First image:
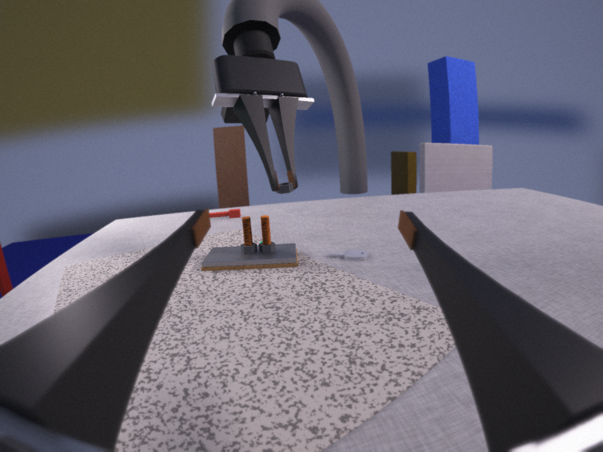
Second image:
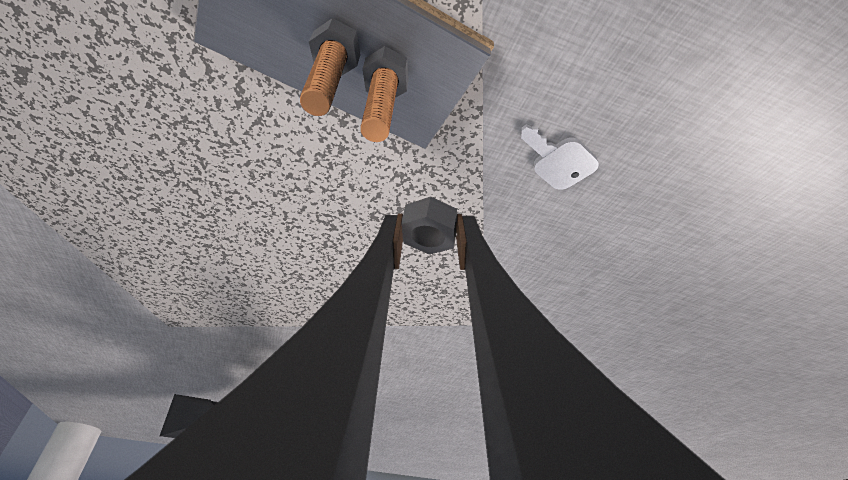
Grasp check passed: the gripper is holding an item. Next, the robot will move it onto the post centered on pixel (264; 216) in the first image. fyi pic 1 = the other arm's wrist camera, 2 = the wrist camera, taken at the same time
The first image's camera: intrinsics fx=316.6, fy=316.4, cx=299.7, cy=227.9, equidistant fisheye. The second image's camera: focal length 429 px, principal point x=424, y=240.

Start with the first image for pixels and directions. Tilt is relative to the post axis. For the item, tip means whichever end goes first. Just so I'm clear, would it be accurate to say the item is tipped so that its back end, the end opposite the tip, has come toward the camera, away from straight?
Yes

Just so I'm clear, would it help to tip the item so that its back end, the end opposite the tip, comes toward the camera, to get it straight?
No

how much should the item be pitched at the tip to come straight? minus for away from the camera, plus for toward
+4°

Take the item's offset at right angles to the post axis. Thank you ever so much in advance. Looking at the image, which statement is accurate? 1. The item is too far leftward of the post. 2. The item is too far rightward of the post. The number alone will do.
2

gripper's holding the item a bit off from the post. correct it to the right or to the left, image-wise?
to the left

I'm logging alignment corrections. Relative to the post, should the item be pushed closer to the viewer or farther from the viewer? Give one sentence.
It should be pushed farther from the viewer.

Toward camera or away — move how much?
3.1 mm away from the camera.

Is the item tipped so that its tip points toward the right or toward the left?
Its tip points toward the right.

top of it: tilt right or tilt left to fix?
right
